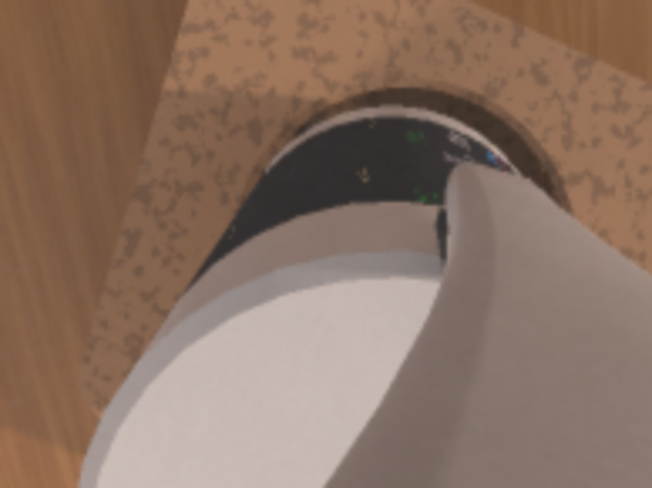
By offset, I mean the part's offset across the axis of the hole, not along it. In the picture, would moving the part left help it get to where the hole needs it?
No

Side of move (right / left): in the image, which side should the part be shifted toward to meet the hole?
Right

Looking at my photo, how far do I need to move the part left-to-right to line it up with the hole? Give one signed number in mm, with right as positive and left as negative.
+3 mm
